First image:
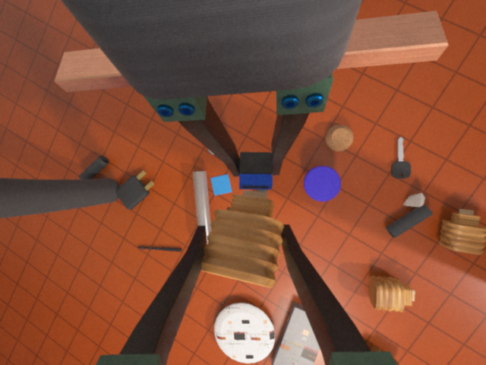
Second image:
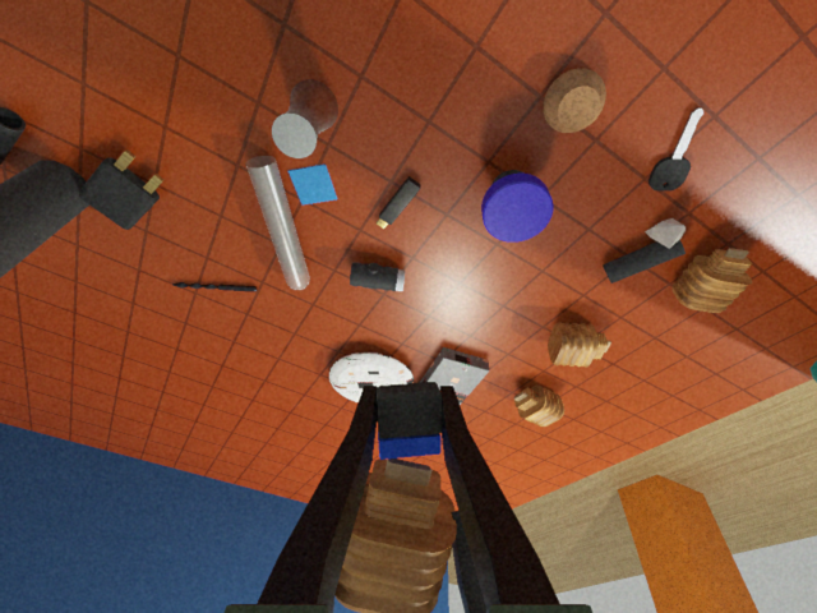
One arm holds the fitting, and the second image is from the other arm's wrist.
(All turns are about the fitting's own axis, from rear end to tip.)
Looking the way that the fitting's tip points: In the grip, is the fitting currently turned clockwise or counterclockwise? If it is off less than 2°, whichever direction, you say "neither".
Counterclockwise
